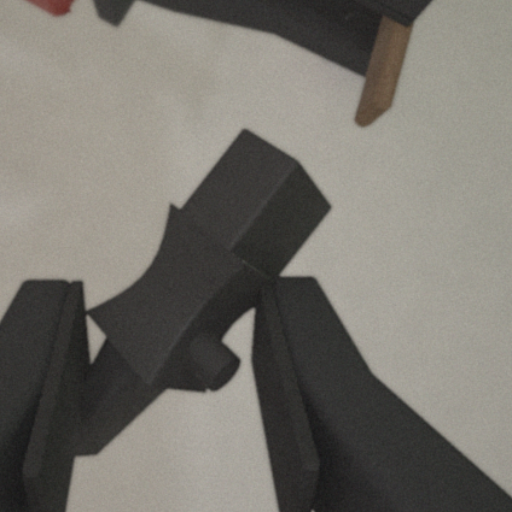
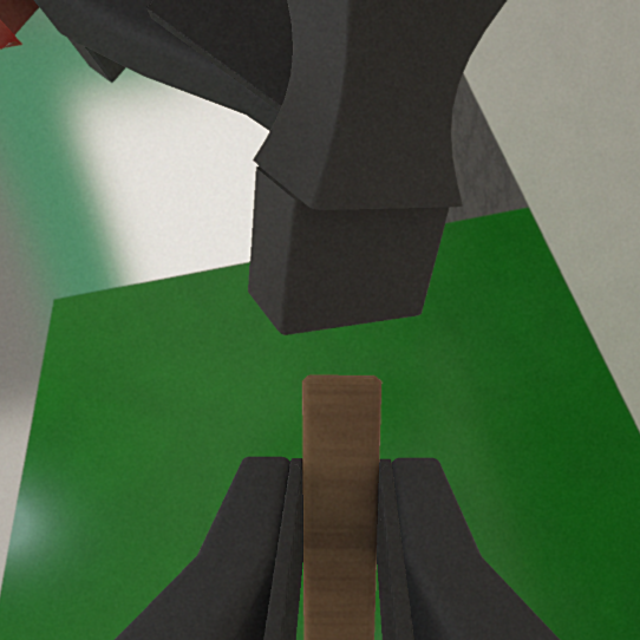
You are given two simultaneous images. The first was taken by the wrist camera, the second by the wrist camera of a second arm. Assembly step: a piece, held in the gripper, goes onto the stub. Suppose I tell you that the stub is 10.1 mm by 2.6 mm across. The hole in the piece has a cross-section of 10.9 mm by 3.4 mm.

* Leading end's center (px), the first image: (291, 169)
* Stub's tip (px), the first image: (370, 118)
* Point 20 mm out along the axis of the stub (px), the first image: (331, 258)
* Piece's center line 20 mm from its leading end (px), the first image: (198, 287)
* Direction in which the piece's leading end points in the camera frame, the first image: [0.61, -0.79, 0.00]
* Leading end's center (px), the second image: (336, 304)
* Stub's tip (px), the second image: (342, 376)
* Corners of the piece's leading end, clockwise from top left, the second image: (245, 291), (378, 278), (423, 316), (280, 337)
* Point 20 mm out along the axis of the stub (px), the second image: (344, 214)
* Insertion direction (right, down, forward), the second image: [-0.02, 0.97, 0.22]
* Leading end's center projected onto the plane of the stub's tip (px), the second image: (335, 396)
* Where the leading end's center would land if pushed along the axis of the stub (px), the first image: (312, 98)
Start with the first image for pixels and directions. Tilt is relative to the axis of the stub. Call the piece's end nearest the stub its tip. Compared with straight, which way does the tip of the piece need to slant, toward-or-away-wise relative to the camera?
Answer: Away from the camera
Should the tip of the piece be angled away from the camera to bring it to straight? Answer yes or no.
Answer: yes
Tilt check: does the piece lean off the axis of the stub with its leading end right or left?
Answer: Right
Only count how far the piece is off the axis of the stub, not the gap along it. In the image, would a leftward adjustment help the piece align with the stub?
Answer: No
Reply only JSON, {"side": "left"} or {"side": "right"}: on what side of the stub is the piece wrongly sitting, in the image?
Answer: {"side": "left"}
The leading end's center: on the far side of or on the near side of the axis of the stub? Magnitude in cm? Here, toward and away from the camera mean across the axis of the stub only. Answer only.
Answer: 0.22 cm to the near side
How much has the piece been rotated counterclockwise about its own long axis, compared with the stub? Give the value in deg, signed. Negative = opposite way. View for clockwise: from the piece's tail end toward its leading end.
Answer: 31
